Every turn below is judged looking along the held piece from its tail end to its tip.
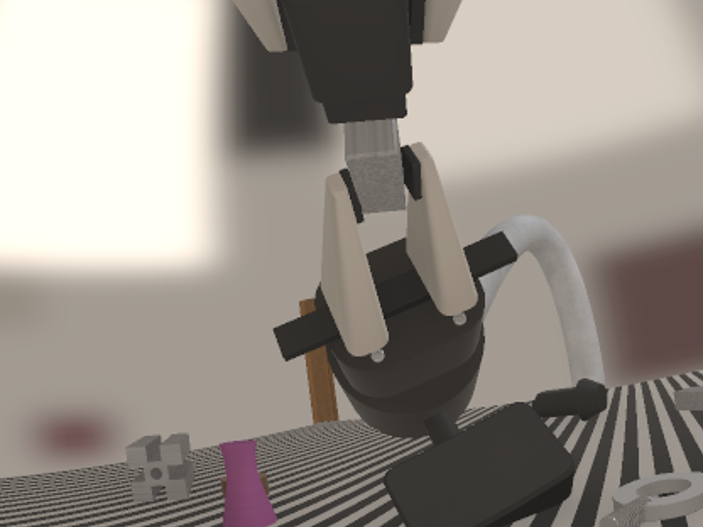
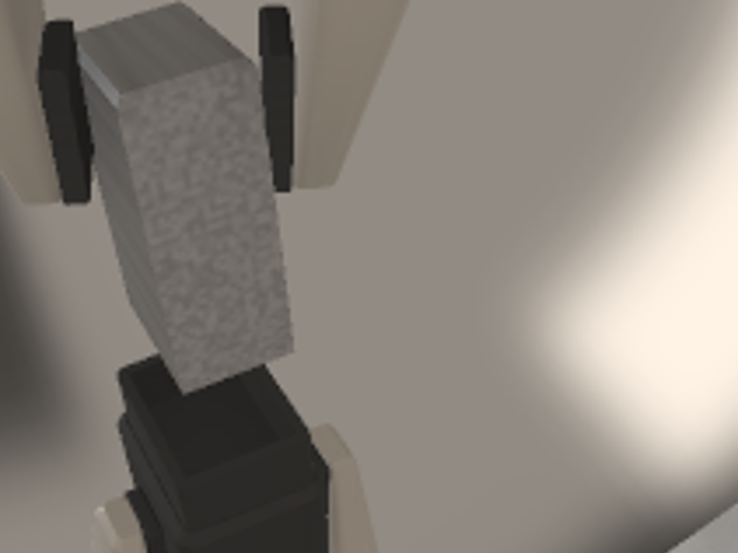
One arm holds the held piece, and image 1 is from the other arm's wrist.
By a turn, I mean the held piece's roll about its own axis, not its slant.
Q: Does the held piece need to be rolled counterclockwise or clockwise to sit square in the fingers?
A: clockwise
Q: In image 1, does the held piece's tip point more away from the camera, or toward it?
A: toward
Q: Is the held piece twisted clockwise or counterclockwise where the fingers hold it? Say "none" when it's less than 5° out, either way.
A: counterclockwise
